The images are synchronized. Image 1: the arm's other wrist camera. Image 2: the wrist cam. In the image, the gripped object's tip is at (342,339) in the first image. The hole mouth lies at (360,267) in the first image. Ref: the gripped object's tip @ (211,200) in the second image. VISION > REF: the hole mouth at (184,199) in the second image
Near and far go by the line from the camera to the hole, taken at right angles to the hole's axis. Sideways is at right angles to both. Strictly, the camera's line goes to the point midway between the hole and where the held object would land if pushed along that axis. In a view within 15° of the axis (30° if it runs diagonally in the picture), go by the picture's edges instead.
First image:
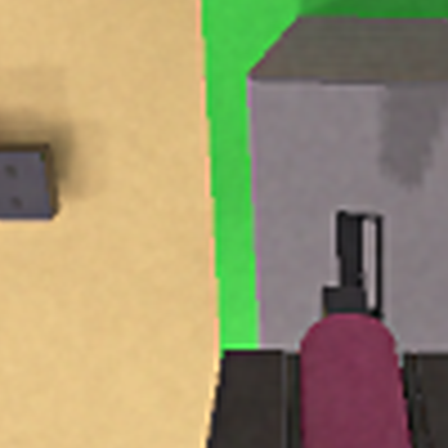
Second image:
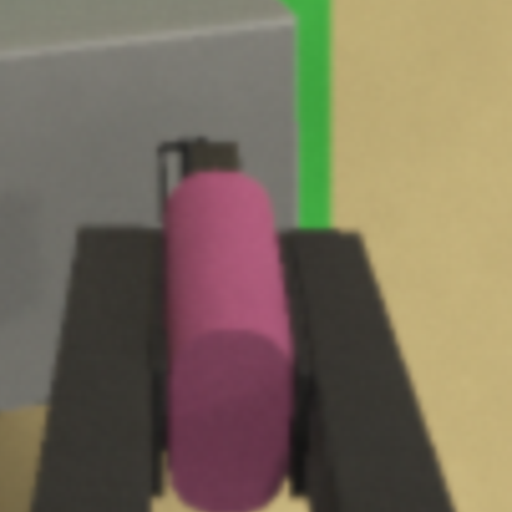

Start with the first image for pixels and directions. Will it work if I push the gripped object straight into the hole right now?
No. Tilt the gripped object's back end 12° left and 6° away from the camera, pivoting on its tip. Turn it 3° counterclockwise, as seen from its back end. Move the gripped object 1.6 mm left and 3.6 mm towards the camera. Then push it straight in.
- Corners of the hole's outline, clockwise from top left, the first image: (335,211), (382,213), (384,322), (338,319)
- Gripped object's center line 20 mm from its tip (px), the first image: (349,431)
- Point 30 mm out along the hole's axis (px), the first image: (295,395)
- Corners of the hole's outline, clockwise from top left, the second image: (158,143), (208,136), (211,253), (162,260)
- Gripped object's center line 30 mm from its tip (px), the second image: (224,361)
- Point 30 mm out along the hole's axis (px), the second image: (278,339)
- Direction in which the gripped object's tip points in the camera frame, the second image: [0.00, -0.38, 0.92]
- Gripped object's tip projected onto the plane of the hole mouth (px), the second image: (184,162)
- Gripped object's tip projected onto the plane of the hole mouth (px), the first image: (360,301)
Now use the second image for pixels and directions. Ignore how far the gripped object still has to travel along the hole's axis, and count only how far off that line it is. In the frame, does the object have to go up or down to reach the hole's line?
It has to go down in the frame.
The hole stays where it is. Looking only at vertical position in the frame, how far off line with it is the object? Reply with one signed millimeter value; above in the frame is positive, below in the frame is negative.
+3.9 mm
